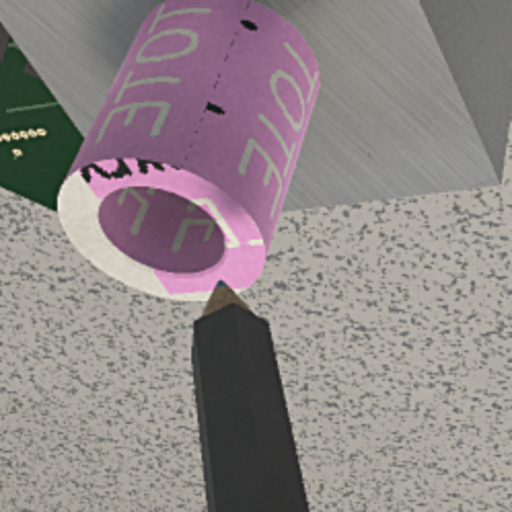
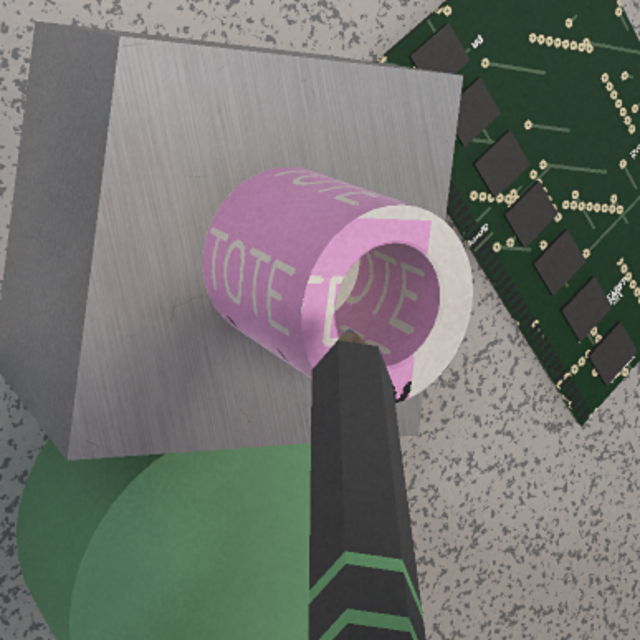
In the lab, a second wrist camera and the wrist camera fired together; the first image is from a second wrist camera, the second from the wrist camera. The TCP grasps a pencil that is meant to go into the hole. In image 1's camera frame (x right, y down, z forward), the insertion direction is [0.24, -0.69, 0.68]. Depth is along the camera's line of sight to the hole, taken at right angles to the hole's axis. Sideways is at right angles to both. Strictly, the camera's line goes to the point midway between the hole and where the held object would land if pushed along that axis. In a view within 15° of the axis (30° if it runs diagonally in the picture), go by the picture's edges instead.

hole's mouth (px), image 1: (160, 234)
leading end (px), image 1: (220, 283)
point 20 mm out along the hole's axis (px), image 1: (103, 375)
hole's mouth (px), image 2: (390, 305)
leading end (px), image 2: (349, 332)
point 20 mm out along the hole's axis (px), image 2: (487, 353)
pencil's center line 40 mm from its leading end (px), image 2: (362, 547)
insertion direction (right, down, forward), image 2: [-0.48, -0.06, 0.88]
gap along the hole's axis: 9.1 mm
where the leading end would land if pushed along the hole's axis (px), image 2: (311, 311)
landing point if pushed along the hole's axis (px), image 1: (242, 220)
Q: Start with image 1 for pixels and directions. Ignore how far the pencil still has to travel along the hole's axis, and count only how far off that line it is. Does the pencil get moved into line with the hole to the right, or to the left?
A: left
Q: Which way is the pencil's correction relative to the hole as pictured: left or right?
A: Left
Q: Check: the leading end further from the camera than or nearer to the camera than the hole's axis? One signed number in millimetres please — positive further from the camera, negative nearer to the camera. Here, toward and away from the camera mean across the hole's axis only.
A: -7.9
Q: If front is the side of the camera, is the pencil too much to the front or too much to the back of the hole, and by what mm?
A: Too much to the front, 7.9 mm.
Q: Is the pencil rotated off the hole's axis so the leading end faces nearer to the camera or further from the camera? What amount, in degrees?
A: further, 27 degrees
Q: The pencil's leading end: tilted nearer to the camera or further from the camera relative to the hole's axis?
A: further
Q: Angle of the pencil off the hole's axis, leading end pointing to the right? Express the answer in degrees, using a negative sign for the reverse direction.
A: -14
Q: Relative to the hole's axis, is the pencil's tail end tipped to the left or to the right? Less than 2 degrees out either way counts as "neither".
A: right
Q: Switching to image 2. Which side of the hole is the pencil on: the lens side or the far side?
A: the lens side
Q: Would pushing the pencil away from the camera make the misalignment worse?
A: No
